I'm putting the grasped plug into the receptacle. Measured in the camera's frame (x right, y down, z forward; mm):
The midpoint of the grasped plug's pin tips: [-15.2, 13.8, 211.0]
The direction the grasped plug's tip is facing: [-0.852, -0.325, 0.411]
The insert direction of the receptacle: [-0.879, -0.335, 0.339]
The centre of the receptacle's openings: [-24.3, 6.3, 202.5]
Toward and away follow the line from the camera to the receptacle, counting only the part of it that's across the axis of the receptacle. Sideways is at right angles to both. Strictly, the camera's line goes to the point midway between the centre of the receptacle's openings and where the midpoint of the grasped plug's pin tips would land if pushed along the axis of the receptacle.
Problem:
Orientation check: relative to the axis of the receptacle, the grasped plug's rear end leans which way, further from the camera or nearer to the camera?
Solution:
Nearer

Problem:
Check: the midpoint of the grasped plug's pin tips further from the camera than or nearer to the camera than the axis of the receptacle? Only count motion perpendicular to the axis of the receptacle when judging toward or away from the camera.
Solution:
Further

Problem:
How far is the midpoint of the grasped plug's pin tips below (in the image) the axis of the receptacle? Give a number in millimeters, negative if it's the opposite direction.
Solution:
2.7
